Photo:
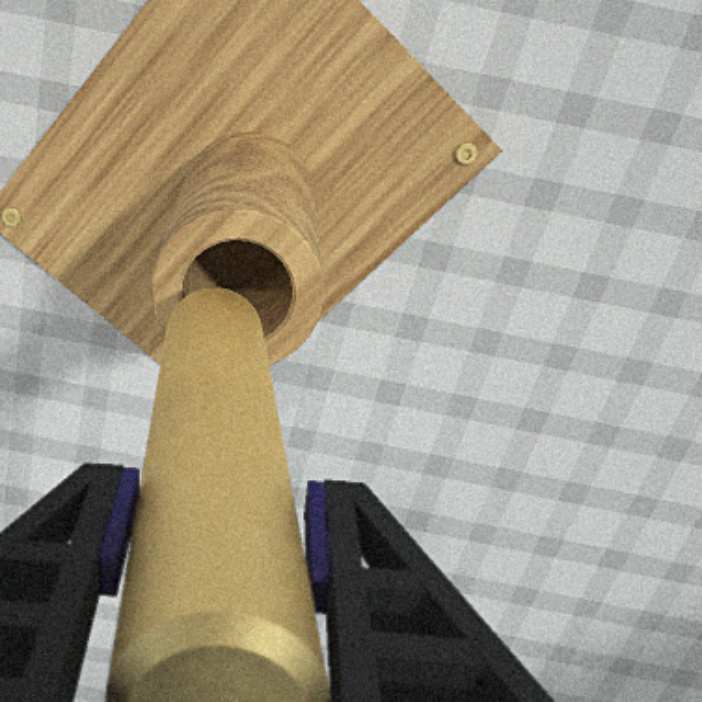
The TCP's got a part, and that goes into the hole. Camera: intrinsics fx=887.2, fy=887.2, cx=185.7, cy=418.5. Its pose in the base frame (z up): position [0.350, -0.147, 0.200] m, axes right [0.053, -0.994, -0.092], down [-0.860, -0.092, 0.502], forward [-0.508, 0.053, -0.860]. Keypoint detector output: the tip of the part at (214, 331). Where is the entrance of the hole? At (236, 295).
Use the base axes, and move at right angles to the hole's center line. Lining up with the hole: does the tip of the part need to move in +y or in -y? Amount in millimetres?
-y, 3.1 mm

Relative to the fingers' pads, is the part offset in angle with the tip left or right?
left

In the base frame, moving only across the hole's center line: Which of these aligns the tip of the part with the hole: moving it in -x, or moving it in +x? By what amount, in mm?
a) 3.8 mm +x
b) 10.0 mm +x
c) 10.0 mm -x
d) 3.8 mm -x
a

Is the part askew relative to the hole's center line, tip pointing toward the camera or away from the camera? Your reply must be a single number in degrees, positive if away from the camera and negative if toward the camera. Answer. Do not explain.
+8.5

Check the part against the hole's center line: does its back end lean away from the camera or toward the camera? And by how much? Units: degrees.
toward, 8.5°

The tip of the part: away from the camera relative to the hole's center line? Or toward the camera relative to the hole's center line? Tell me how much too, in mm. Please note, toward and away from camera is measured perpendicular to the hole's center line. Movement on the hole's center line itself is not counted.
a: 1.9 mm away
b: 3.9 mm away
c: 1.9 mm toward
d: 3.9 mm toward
b

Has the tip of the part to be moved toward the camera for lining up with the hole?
yes

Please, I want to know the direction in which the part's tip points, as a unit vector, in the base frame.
[-0.14, 0.06, -0.99]

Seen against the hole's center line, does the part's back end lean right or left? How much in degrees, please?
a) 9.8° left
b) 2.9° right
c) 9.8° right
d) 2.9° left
b

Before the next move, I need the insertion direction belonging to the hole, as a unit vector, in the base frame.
[0.00, 0.00, -1.00]

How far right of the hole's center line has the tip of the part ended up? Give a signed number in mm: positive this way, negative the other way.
-2.9

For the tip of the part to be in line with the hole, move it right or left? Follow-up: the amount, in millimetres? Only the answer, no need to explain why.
right, 2.9 mm

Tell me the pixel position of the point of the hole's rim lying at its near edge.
(244, 242)

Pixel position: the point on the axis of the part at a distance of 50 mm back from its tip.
(215, 458)

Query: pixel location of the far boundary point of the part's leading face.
(209, 367)

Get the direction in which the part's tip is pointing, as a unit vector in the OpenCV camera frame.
[0.03, -0.38, 0.93]

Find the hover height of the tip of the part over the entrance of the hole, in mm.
7.5 mm

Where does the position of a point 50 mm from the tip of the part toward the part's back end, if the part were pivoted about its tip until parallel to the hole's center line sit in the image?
(186, 511)

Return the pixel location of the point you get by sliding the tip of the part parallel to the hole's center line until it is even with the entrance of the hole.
(217, 313)
